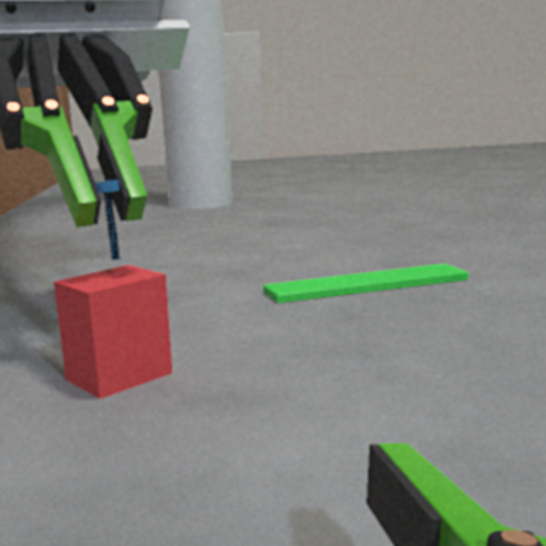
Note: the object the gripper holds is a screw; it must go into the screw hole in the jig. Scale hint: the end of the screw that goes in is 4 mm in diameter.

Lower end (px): (116, 259)
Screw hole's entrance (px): (117, 275)
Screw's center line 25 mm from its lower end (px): (107, 194)
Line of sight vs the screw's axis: 83.7°
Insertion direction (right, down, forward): [0.06, 0.94, 0.32]
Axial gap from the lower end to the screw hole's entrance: 6.6 mm
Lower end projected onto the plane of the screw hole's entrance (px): (117, 276)
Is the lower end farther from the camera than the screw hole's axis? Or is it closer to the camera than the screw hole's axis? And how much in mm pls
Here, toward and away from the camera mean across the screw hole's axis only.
Hard to tell from this view: probably between 6.0 mm closer and 5.0 mm farther. I'd look again from closer, or from another side.
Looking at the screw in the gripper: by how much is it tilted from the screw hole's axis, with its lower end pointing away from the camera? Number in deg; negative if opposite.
-5.9
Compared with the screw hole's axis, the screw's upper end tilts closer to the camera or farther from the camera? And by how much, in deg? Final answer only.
Farther, 5.9°
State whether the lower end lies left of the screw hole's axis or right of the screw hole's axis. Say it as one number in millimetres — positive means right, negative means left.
0.1
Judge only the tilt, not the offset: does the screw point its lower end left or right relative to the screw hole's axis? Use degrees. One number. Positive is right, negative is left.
2.1
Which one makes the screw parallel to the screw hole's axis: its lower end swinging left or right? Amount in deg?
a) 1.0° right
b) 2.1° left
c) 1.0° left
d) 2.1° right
b
